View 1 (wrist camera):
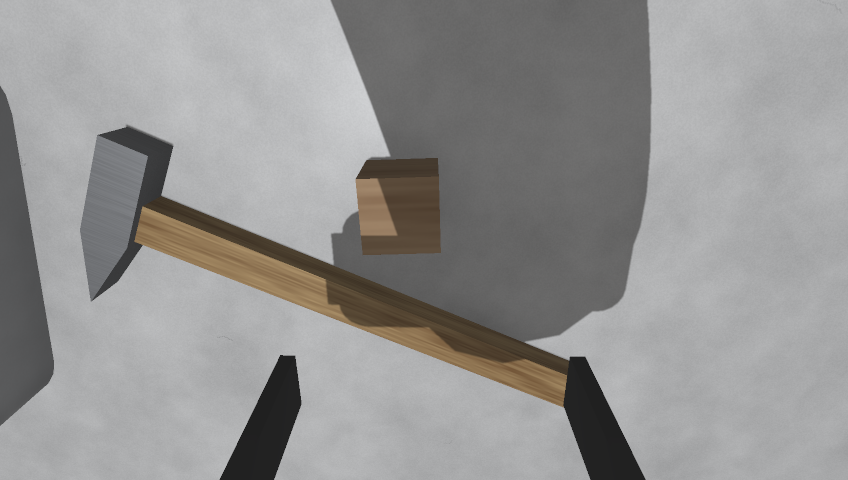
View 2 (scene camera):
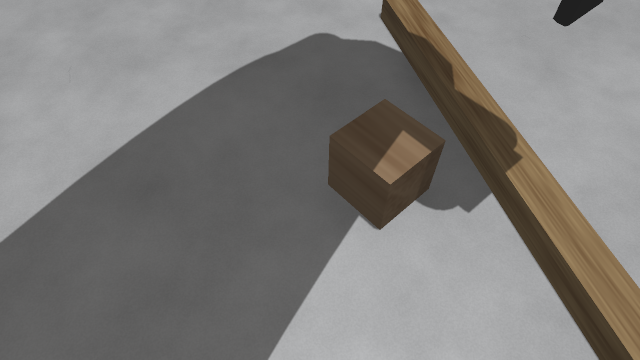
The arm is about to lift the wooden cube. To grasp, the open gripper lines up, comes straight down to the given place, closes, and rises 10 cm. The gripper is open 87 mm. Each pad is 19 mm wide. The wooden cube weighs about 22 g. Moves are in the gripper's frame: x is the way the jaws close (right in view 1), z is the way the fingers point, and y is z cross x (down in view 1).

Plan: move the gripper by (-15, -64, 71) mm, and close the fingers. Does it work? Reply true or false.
false
